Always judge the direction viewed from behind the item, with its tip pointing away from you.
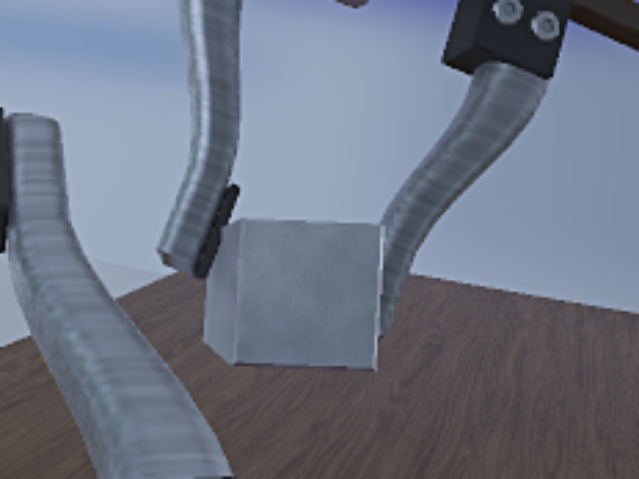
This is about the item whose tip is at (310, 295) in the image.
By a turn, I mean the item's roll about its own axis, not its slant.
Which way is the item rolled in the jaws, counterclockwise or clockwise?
Clockwise
